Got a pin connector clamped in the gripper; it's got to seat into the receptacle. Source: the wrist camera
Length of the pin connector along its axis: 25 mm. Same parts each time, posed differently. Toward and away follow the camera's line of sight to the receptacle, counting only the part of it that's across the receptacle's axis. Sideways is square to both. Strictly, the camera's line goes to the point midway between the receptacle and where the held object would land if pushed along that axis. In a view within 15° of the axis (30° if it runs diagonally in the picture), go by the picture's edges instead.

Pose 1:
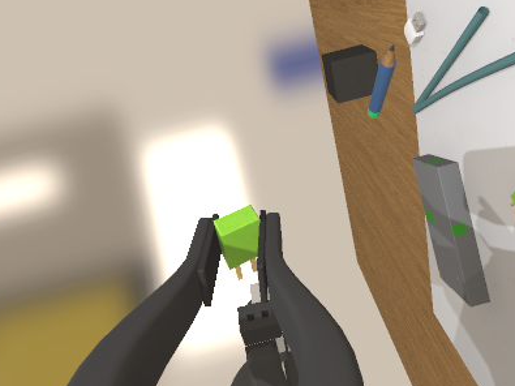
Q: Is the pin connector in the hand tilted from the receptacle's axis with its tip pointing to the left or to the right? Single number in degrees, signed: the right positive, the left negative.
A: -2
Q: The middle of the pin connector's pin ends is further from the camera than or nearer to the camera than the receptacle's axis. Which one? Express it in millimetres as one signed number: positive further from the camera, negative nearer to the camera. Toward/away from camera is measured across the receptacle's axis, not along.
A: 2.0
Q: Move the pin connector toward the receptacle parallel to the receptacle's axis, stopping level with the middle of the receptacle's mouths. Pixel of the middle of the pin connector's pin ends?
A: [257, 308]
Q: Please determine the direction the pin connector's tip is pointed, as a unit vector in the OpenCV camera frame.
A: [0.07, 0.82, 0.57]

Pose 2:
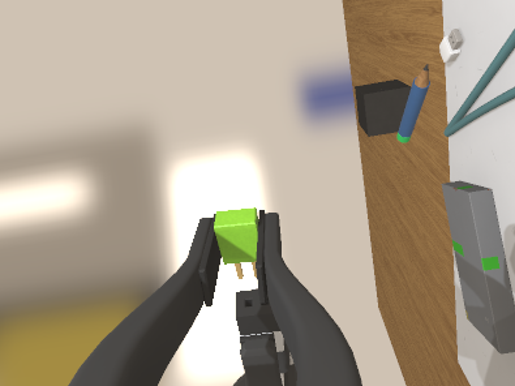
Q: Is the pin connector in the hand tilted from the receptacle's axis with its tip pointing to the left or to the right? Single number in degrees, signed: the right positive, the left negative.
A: 1
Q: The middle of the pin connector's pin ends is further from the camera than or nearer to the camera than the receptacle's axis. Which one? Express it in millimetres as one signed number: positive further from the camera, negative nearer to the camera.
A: 2.0
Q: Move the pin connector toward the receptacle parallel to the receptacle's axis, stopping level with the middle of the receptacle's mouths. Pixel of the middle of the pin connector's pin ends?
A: [253, 296]
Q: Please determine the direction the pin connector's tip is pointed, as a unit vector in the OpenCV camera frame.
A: [0.11, 0.86, 0.50]

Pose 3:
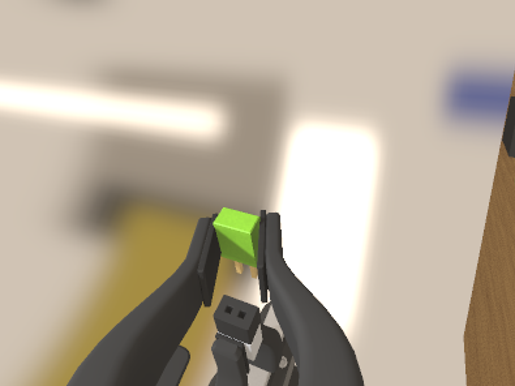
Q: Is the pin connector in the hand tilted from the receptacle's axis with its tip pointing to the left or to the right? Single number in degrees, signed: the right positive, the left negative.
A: 1
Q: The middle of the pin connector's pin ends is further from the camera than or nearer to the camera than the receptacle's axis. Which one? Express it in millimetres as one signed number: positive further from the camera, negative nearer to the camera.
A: -2.2
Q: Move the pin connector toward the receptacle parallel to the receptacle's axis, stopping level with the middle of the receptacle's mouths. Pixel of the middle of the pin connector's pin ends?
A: [254, 312]
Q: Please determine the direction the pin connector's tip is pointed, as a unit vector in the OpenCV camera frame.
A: [0.07, 0.82, 0.57]

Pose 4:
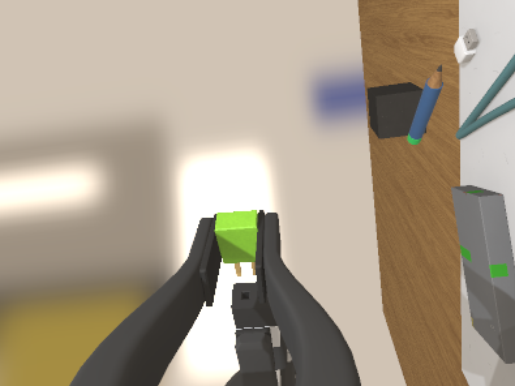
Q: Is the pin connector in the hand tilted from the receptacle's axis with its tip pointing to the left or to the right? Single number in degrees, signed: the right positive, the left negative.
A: 1
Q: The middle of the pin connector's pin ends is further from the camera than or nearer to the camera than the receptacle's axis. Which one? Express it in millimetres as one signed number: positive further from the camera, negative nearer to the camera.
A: 3.4
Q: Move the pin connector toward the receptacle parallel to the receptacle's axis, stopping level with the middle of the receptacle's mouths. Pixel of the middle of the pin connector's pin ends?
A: [249, 285]
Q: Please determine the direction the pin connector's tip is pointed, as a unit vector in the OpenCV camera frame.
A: [0.07, 0.82, 0.57]

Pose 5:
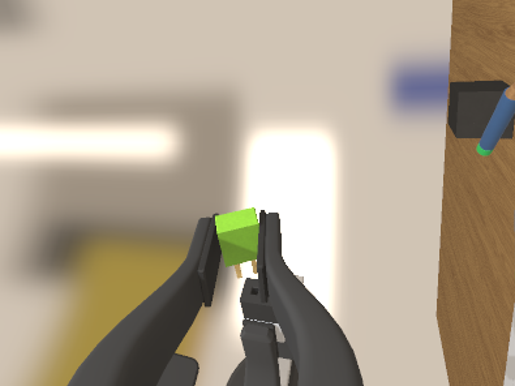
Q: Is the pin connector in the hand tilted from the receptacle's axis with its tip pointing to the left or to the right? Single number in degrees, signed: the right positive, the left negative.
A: 0
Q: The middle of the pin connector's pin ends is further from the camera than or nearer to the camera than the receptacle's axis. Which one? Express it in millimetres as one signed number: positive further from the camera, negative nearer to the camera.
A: -1.0
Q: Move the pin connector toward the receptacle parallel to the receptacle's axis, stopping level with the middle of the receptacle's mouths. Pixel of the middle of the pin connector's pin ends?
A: [252, 297]
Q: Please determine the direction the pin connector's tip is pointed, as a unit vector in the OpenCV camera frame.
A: [0.07, 0.82, 0.56]

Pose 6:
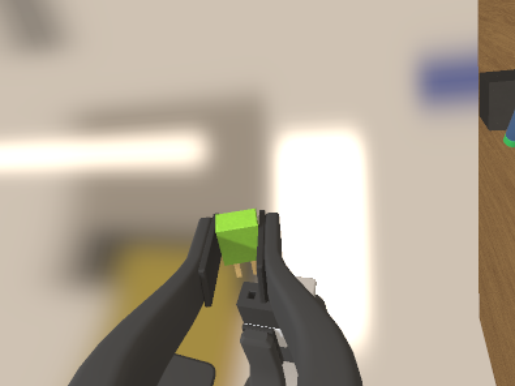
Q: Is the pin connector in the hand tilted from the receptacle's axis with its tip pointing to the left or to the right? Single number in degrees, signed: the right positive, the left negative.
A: -4
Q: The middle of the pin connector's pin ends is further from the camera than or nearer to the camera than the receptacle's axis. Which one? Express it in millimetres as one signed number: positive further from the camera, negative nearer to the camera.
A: 0.8
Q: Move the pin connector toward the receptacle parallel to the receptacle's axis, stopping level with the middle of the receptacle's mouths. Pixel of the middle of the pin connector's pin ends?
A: [255, 295]
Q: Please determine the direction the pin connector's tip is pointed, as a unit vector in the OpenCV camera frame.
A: [0.07, 0.82, 0.57]

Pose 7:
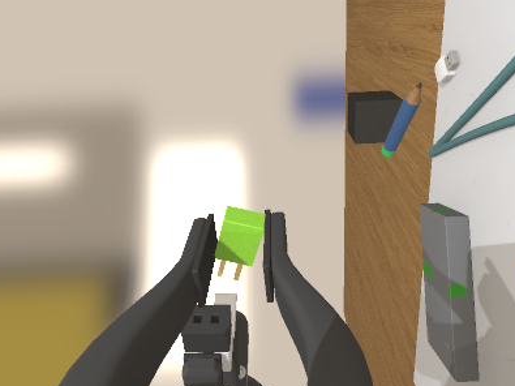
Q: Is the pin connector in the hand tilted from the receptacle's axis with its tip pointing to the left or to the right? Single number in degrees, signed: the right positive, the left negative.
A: -13
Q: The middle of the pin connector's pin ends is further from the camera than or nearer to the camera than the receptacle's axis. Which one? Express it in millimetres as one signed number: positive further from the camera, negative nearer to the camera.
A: 7.6
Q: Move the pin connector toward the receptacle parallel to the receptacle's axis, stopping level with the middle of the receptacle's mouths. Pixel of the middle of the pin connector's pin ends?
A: [228, 290]
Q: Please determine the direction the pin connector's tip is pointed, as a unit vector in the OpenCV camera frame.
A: [-0.25, 0.84, 0.47]

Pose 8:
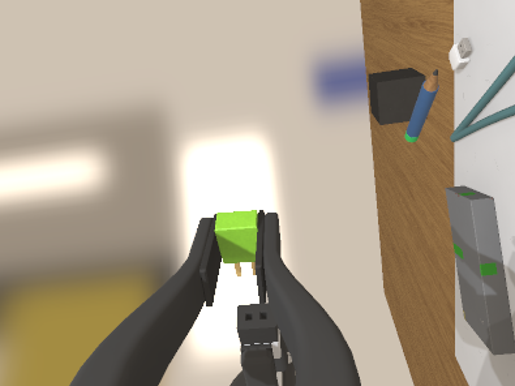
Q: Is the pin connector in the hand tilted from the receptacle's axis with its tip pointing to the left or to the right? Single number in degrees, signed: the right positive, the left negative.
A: 0
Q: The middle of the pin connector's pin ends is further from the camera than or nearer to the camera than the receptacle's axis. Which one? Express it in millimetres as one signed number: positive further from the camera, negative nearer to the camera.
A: 0.0
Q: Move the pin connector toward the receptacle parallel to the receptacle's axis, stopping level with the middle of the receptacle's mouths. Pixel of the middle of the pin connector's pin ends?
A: [256, 315]
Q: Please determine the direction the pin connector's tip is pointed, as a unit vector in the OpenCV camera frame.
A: [0.07, 0.82, 0.57]
